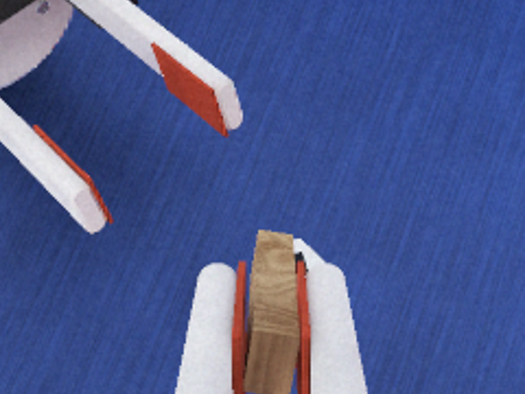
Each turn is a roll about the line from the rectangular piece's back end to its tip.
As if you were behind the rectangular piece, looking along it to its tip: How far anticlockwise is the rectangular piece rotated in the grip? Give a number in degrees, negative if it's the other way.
-9
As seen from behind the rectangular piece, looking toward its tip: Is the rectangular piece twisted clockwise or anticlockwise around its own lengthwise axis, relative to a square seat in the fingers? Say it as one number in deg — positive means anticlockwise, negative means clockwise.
-9
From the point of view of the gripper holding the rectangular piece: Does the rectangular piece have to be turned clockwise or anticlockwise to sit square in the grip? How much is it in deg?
Anticlockwise, 9°
